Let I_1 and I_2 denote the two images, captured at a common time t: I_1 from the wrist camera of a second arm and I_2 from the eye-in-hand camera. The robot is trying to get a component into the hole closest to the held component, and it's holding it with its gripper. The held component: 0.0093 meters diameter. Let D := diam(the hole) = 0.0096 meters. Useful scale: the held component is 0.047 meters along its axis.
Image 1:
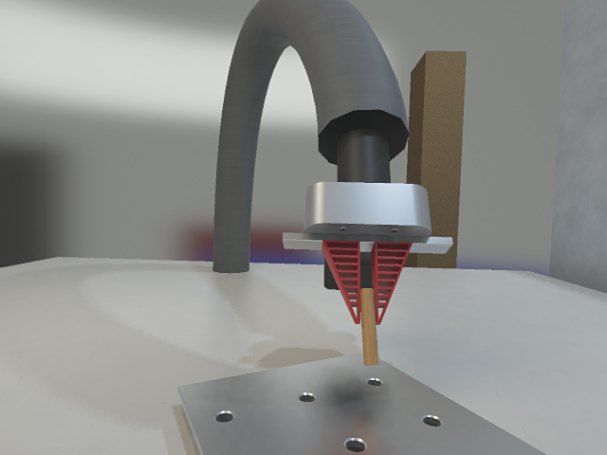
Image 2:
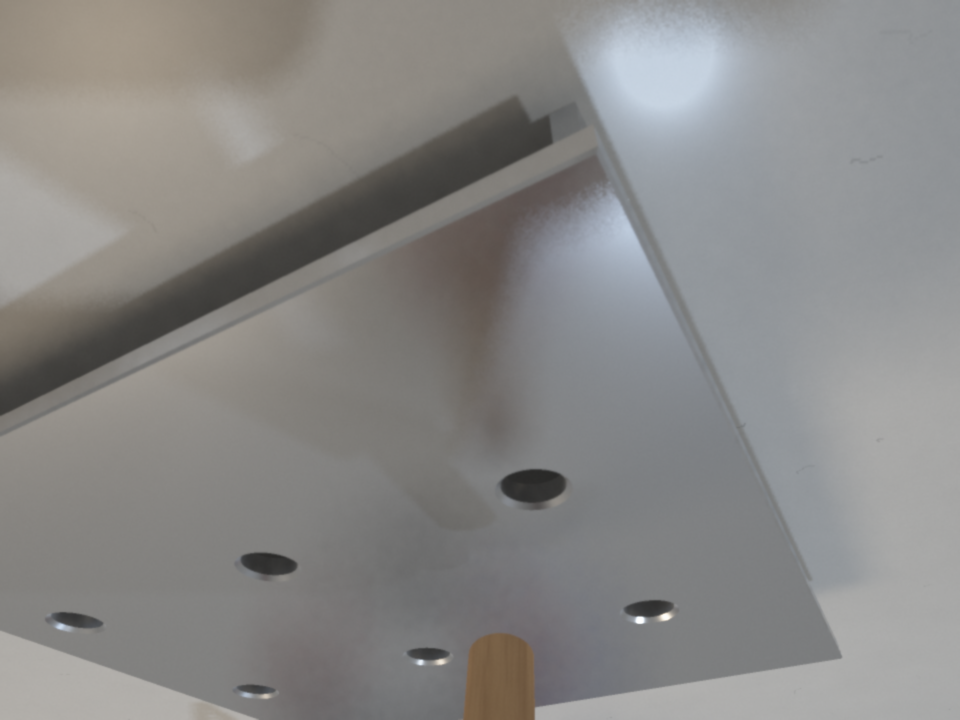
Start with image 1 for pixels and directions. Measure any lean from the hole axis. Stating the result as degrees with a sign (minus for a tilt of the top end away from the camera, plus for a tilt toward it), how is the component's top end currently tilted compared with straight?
-20.5°

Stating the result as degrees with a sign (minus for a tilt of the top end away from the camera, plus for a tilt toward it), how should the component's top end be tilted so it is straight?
+20.5°

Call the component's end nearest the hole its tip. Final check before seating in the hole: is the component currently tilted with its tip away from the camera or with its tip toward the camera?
It is tilted with its tip 20.5° toward the camera.

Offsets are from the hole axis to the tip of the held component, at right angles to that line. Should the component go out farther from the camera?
Yes

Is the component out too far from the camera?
No

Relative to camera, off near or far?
Near

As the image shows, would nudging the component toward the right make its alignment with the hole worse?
No

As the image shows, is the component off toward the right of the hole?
No

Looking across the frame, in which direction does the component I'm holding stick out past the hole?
To the left.

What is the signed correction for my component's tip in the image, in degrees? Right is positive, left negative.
-6.3°
